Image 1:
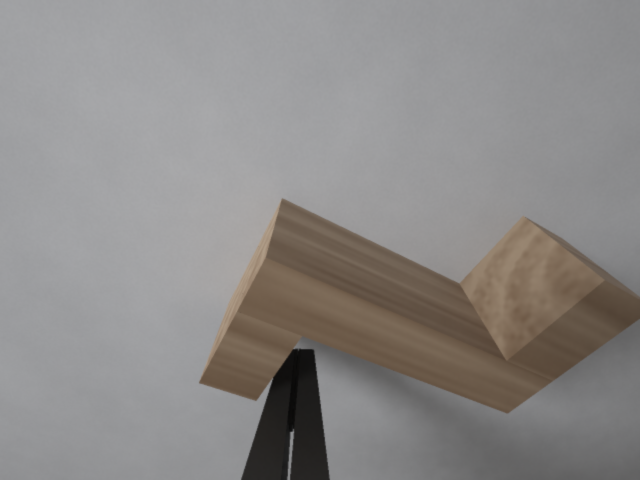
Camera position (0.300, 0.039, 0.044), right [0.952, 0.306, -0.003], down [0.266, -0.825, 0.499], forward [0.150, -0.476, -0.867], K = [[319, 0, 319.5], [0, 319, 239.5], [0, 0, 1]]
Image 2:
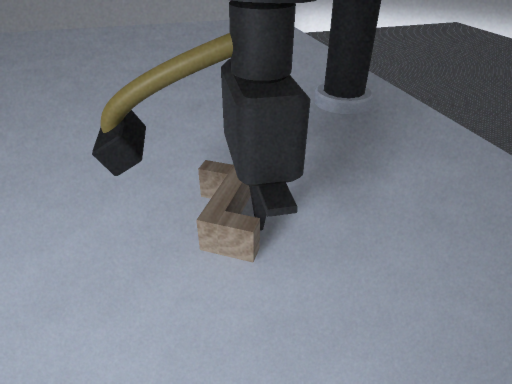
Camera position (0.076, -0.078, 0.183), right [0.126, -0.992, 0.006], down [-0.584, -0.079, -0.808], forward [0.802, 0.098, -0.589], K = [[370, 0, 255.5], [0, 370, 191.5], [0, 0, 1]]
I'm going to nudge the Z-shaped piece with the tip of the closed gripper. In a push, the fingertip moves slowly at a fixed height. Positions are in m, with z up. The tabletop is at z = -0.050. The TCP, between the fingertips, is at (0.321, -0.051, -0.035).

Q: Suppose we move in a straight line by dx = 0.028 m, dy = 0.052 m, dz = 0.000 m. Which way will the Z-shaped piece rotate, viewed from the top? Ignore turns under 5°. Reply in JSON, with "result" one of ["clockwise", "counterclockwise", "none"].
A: {"result": "clockwise"}

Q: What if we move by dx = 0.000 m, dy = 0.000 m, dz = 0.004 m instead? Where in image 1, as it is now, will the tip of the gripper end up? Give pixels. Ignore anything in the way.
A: (297, 360)
